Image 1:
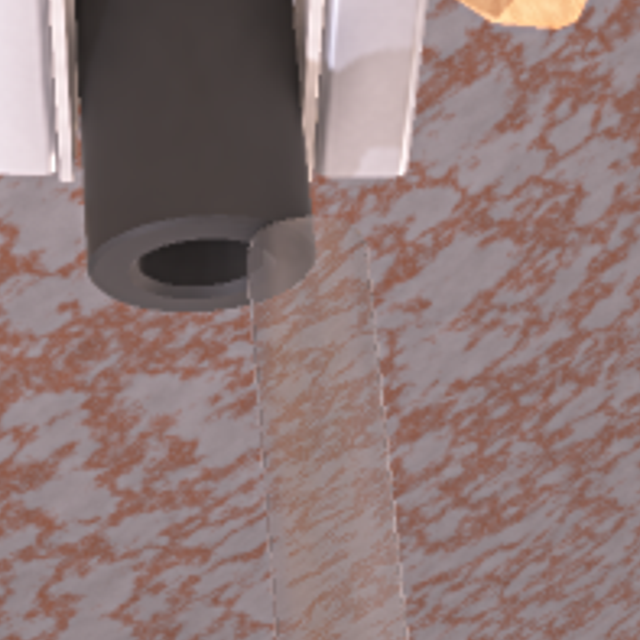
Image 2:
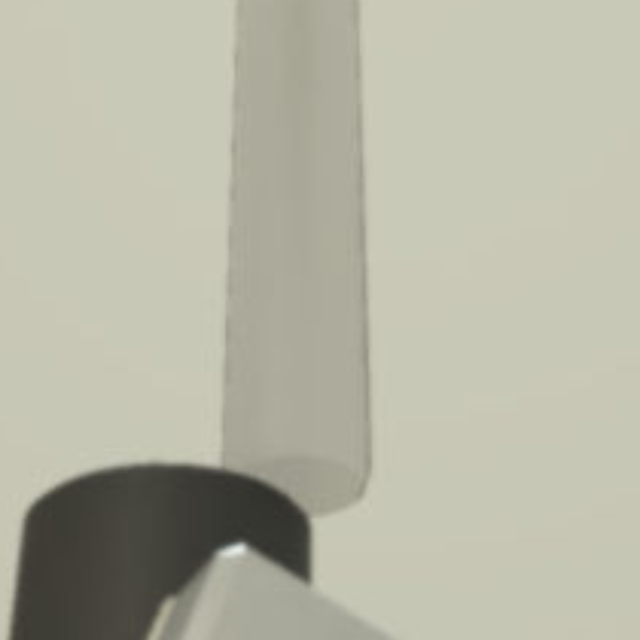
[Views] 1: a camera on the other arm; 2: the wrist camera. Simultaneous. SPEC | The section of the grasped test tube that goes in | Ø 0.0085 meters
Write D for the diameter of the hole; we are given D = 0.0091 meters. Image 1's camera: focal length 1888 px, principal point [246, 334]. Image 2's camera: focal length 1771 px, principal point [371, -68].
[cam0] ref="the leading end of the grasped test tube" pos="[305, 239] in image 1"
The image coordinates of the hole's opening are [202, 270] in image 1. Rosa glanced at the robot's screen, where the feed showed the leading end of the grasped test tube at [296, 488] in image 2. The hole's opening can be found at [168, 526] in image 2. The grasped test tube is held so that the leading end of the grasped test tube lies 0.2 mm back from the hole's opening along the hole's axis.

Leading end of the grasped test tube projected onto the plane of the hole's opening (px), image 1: [305, 237]

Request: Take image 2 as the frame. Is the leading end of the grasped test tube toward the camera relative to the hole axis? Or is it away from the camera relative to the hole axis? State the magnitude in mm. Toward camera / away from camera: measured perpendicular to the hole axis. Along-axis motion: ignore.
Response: 4.7 mm toward

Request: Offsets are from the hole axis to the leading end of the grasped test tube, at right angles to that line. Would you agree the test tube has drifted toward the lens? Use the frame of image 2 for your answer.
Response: Yes

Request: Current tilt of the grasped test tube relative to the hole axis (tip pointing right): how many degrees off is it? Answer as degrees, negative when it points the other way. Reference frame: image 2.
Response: 0
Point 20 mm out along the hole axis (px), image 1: [221, 540]
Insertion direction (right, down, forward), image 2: [0.02, 0.73, -0.69]
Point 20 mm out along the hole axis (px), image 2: [187, 231]
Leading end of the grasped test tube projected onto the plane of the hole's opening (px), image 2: [296, 491]

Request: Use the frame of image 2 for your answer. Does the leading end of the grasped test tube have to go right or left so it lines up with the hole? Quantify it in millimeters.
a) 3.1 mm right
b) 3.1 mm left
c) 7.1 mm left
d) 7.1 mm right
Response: c

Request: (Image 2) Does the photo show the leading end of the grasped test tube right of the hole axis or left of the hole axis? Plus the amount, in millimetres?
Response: 7.1 mm right
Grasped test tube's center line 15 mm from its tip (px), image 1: [324, 445]
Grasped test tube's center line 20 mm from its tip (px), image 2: [297, 190]

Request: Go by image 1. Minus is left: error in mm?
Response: 7.4 mm
